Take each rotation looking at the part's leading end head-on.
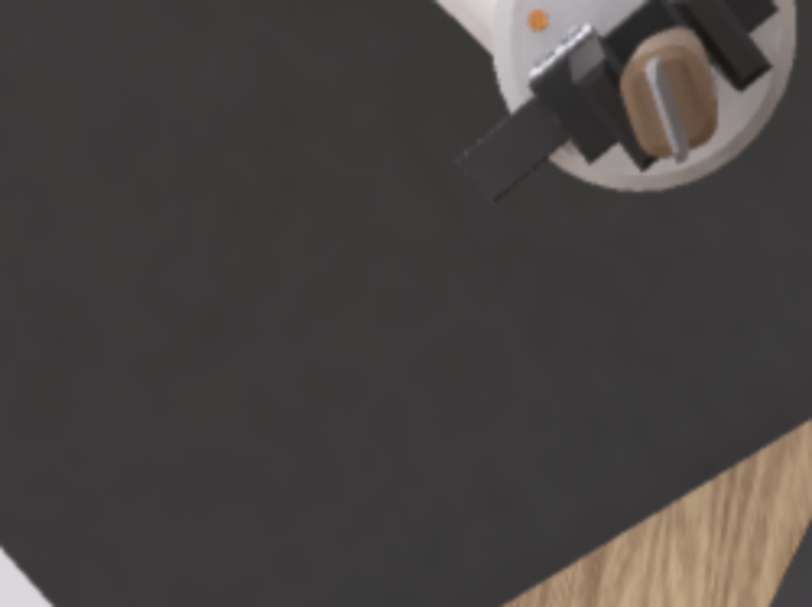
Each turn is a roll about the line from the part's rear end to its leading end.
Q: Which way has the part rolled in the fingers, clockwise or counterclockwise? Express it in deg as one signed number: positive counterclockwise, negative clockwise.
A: -19
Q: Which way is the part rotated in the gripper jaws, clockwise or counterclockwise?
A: clockwise
